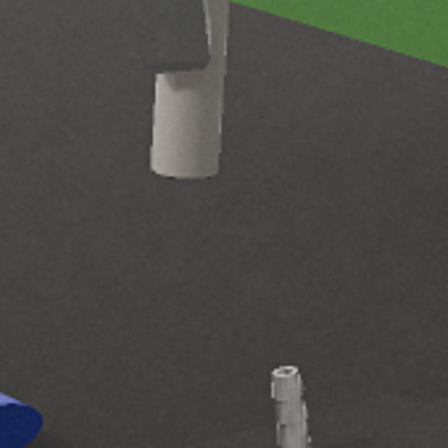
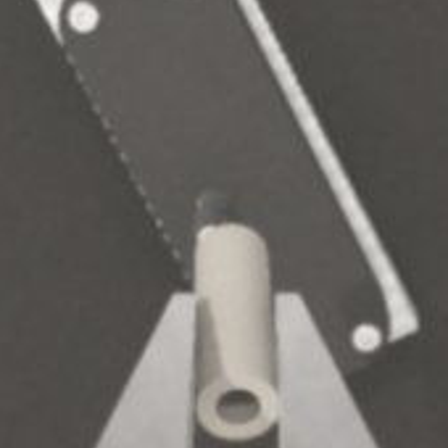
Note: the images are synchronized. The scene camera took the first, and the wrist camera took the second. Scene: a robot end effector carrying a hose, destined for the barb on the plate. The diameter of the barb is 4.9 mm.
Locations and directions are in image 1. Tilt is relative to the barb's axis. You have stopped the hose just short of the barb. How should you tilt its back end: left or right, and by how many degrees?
Left, 11°
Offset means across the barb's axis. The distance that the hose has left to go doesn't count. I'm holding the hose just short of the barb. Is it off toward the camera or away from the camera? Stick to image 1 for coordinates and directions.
It's off away from the camera.
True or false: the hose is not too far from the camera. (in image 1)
False
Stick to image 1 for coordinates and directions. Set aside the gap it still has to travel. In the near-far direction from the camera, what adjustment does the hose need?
Move it nearer the camera.
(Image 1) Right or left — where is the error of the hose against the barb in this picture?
Left
